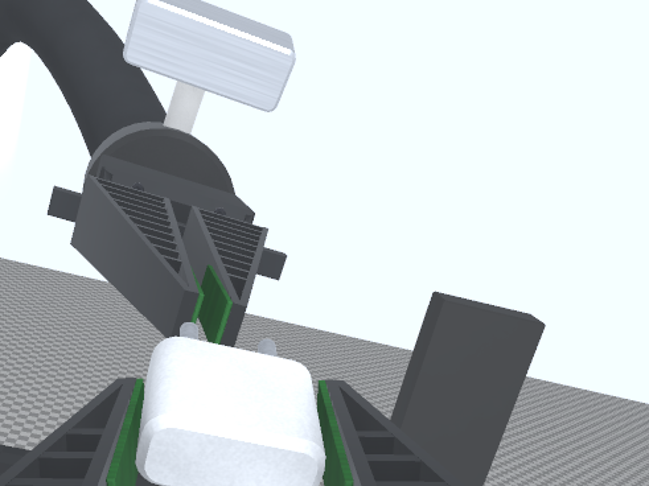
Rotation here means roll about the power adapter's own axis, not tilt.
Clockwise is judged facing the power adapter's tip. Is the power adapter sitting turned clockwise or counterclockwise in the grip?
Counterclockwise
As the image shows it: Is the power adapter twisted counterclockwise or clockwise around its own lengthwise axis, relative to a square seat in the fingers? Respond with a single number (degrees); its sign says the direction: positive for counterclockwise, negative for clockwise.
-14
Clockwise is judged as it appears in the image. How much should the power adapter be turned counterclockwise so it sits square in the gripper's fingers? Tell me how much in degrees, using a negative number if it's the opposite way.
14
